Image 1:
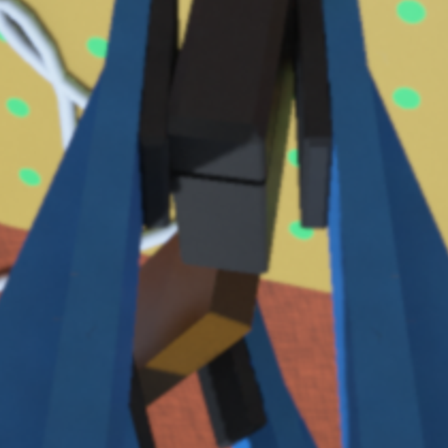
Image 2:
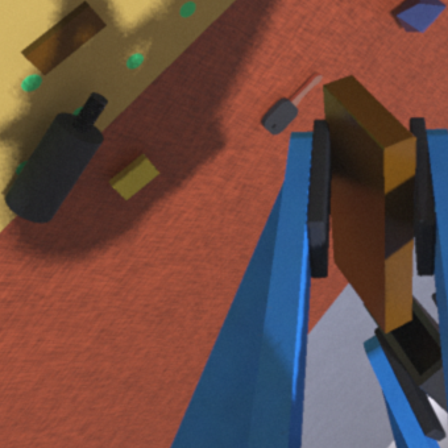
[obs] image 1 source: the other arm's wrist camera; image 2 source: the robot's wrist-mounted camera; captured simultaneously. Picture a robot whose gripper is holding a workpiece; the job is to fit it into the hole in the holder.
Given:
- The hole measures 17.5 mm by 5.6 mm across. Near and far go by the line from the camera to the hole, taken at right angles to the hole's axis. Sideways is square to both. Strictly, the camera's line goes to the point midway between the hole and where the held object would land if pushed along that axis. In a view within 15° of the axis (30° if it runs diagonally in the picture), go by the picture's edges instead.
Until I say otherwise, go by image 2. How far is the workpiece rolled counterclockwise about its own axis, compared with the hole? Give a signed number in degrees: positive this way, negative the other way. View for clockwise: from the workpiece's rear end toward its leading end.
2
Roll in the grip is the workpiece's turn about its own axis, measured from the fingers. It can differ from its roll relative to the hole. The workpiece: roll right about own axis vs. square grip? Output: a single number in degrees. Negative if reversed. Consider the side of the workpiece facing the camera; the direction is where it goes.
30
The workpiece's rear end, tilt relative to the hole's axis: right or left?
Right
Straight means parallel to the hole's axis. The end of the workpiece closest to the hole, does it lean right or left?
It leans left.
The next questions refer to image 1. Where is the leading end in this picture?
[245, 245]
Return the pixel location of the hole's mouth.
[240, 172]
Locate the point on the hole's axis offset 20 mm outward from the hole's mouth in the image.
[245, 264]
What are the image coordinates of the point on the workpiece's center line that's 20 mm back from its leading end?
[176, 305]
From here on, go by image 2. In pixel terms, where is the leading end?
[371, 290]
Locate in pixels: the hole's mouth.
[406, 327]
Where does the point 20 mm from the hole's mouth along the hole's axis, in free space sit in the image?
[361, 280]
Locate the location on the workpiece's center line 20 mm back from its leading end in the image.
[369, 203]
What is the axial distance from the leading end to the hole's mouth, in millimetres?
15.9
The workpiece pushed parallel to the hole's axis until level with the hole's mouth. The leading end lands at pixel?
[405, 327]
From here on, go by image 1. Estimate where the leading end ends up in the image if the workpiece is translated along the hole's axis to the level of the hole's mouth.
[240, 170]
